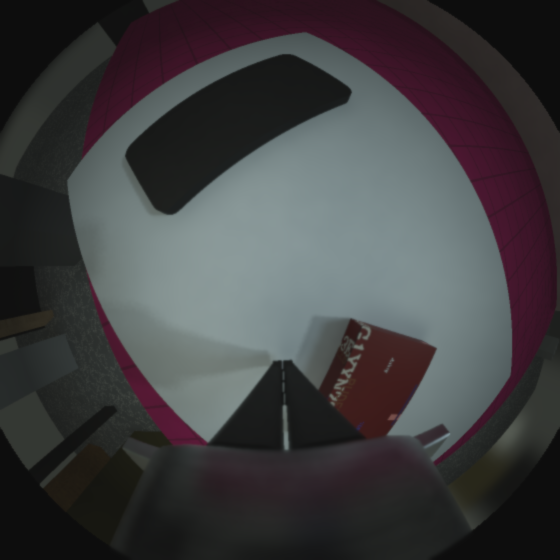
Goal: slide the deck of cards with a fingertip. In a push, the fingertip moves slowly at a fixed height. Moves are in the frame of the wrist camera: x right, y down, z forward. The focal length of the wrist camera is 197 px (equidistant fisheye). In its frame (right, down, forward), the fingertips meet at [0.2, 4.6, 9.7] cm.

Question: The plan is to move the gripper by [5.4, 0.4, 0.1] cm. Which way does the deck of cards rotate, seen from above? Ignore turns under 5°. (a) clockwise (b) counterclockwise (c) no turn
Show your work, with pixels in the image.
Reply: The push goes from [282, 367] to [375, 366].
In the image, it goes mostly right.
The center of mass is at [367, 395].
The push's line passes above the center of mass.
Pushing right, above the center of mass, turns it clockwise.
Answer: a

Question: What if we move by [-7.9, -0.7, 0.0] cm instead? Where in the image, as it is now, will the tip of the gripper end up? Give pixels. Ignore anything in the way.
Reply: [151, 344]
